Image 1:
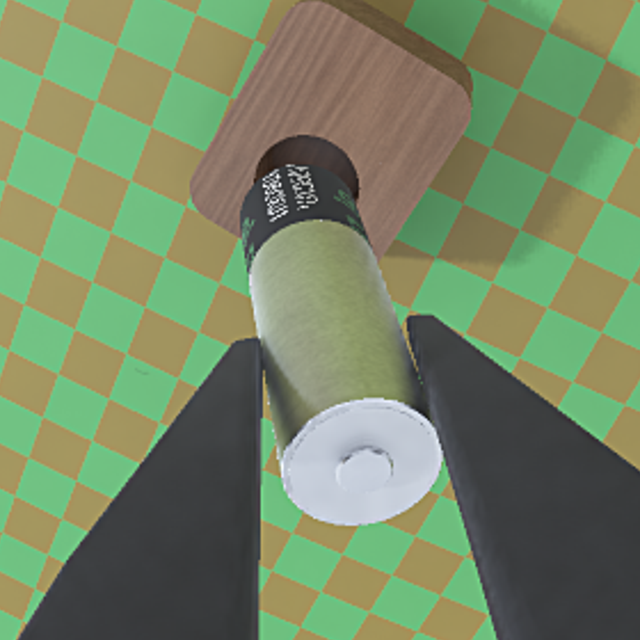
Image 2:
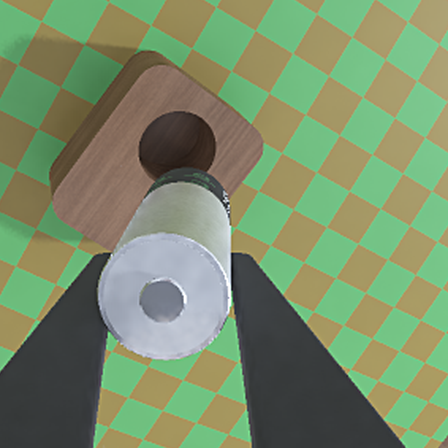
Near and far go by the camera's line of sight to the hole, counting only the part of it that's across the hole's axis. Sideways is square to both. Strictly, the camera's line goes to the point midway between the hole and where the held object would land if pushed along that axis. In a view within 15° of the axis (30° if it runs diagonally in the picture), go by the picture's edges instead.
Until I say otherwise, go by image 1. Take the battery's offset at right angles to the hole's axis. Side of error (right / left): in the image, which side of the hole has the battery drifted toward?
Right
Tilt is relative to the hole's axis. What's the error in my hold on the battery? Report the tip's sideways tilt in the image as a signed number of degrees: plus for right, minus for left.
-18°
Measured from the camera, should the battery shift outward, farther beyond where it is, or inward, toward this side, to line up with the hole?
Outward
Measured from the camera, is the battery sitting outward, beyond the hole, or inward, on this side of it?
Inward
